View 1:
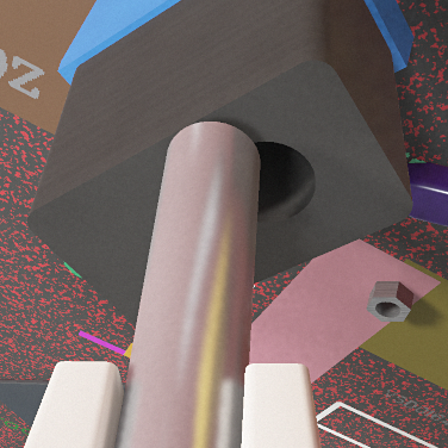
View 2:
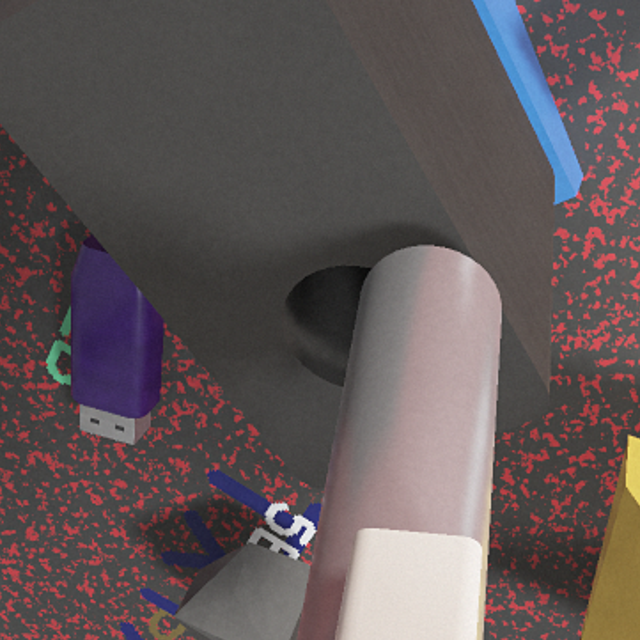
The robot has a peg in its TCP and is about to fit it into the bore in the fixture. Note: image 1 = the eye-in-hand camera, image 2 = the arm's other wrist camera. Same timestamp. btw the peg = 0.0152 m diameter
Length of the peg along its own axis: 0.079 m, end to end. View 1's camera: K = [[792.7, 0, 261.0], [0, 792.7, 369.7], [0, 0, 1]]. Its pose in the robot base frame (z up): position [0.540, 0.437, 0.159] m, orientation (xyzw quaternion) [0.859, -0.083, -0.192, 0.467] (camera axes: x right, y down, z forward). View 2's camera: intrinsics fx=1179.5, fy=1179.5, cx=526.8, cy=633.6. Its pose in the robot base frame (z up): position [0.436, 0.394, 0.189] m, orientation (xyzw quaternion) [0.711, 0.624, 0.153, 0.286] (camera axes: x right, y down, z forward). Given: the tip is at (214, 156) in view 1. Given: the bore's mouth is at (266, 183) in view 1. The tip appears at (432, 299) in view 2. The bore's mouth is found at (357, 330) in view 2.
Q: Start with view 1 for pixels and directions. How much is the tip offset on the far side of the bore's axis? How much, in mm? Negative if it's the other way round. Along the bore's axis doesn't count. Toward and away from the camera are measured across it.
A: -7.7

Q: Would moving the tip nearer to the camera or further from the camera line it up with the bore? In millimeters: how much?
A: 7.7 mm further
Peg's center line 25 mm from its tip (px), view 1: (201, 262)
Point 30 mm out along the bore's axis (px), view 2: (322, 517)
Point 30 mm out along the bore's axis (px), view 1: (261, 309)
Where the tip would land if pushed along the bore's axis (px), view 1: (215, 141)
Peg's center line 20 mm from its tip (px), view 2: (417, 422)
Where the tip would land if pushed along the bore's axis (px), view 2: (435, 277)
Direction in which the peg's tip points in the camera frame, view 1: [0.03, -0.78, 0.63]

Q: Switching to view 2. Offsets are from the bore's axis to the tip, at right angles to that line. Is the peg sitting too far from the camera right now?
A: No

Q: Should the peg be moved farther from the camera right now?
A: Yes
